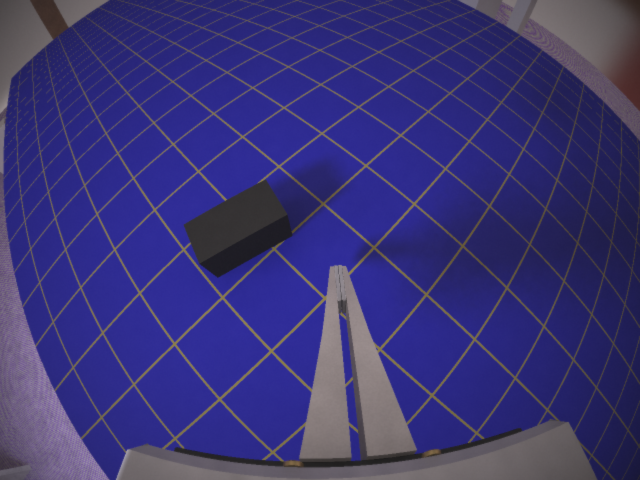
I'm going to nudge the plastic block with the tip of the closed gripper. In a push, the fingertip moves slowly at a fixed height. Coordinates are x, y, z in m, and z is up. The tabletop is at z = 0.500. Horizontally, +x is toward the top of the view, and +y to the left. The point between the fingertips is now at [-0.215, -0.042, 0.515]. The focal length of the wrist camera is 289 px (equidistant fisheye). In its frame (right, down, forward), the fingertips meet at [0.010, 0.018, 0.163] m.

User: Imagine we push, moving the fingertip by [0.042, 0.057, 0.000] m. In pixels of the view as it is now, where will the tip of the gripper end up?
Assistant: [246, 206]

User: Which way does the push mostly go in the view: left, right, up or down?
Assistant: left

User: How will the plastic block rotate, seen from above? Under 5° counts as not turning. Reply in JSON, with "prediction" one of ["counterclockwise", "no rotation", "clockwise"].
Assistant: {"prediction": "counterclockwise"}
